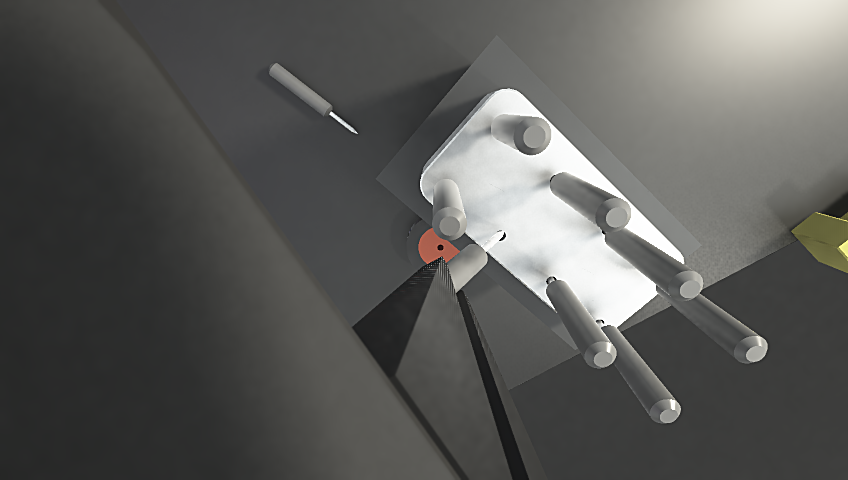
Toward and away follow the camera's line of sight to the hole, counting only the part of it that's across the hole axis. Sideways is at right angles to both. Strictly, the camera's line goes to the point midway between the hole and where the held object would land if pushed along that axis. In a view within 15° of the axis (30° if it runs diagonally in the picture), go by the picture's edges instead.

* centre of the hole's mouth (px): (500,235)
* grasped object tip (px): (503,231)
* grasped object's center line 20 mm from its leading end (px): (481,250)
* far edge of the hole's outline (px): (502,240)
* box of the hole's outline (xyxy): [494, 230, 505, 240]
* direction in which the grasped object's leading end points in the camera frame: [0.55, -0.37, 0.74]
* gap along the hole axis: 2 mm
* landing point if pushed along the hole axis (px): (502,229)

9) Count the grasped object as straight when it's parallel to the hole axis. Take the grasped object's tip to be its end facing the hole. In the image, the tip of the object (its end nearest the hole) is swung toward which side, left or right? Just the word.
right

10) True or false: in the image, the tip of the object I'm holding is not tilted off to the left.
True

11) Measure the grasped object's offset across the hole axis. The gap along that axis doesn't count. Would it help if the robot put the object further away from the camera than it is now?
Yes
